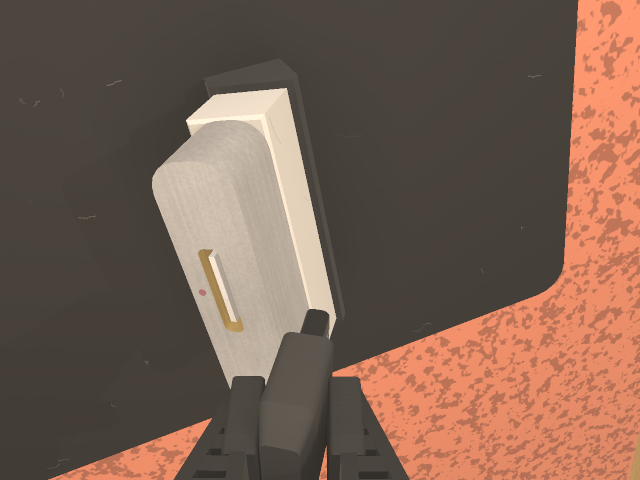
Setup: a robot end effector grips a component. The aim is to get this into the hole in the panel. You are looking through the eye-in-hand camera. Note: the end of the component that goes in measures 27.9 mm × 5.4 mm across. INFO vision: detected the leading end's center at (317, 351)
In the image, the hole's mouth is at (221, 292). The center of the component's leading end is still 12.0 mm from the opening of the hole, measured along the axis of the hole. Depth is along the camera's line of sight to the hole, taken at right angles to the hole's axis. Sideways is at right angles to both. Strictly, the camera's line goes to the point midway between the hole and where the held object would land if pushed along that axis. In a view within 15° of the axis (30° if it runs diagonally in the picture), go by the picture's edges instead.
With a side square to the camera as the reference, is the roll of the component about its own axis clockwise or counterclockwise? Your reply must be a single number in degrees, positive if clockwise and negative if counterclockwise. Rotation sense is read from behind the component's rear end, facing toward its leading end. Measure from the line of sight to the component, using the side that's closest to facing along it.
-10
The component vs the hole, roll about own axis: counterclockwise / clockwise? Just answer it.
Clockwise
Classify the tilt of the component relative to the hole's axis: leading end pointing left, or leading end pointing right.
Left
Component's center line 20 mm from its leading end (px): (298, 421)
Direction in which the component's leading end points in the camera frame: [0.20, -0.58, 0.79]
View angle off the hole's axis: 48°
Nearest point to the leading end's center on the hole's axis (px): (203, 323)
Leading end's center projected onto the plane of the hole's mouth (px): (329, 317)
